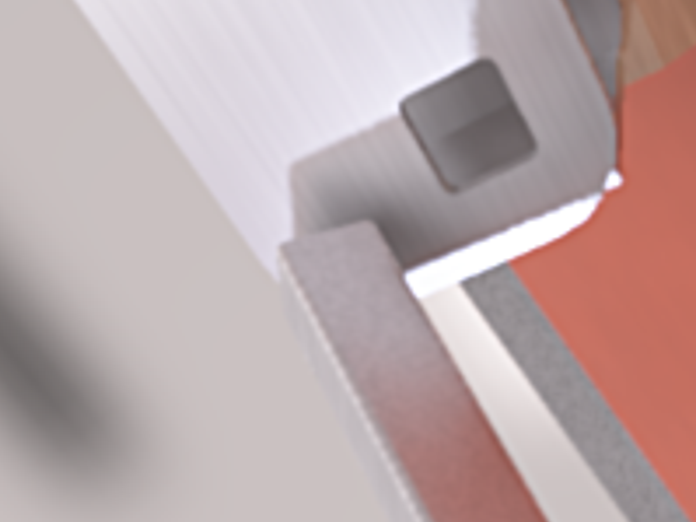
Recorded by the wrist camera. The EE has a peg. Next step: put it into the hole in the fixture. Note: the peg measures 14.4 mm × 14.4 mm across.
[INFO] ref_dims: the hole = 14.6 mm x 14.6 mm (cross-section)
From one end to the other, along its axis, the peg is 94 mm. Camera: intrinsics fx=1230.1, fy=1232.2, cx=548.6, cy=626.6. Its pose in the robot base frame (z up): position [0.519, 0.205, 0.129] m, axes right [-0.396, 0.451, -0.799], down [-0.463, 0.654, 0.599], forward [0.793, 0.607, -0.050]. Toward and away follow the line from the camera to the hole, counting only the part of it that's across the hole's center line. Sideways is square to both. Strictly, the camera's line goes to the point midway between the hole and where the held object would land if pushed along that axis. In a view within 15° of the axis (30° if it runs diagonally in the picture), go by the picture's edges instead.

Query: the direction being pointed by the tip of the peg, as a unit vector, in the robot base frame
[0.89, -0.44, -0.14]
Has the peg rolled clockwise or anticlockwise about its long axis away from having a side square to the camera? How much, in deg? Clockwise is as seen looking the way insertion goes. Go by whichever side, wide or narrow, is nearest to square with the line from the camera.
Clockwise, 18 deg
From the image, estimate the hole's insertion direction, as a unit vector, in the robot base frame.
[0.87, 0.00, -0.50]
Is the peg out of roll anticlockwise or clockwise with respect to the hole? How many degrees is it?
Clockwise, 29 deg
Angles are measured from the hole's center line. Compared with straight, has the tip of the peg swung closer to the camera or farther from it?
closer
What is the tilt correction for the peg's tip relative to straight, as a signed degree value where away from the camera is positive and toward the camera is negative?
+4°
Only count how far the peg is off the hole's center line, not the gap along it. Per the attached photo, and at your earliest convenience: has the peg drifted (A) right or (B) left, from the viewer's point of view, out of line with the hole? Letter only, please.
B
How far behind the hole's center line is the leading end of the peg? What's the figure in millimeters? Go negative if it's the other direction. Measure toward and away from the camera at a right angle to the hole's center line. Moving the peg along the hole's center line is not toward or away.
24
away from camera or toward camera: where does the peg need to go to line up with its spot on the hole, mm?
toward camera, 24 mm
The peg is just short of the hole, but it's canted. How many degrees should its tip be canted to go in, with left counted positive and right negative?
-33°
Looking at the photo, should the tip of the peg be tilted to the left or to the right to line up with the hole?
To the right.
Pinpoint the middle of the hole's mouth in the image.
(468, 128)
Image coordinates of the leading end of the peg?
(329, 272)
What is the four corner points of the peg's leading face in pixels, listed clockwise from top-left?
(274, 244), (375, 218), (379, 297), (285, 323)
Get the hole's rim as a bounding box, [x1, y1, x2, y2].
[393, 51, 543, 199]
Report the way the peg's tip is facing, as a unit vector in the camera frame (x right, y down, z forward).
[-0.44, -0.78, 0.44]
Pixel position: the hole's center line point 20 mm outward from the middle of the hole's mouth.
(451, 197)
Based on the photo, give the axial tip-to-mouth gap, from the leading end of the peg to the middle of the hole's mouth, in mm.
6 mm
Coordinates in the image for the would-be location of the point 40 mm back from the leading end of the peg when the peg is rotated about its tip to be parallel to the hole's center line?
(266, 443)
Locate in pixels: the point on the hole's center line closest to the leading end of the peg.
(463, 148)
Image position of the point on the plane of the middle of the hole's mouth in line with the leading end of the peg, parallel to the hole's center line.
(337, 250)
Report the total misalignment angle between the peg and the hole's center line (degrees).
33 deg
